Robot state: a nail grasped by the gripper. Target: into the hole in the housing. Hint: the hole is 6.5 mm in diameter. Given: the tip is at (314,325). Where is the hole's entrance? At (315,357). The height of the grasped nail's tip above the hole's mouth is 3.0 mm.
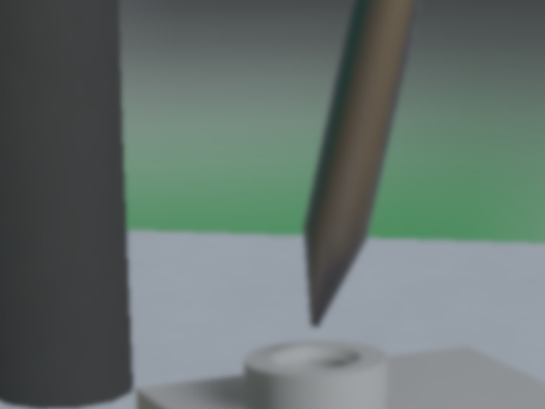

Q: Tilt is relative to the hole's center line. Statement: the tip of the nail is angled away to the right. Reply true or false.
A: false
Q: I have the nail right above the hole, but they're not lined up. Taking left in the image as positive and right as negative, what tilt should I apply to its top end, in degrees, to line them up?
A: 13°
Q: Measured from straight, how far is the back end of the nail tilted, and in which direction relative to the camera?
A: 5°, toward the camera
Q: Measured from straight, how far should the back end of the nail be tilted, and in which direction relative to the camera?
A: 5°, away from the camera
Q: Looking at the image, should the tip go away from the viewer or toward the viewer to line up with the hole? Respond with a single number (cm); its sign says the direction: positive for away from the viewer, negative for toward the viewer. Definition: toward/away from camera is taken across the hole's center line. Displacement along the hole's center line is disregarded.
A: 0.0
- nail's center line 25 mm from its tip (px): (373,57)
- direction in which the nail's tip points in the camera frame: [-0.20, 0.89, 0.40]
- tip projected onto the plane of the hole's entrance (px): (315,357)
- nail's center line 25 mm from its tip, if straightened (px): (308,47)
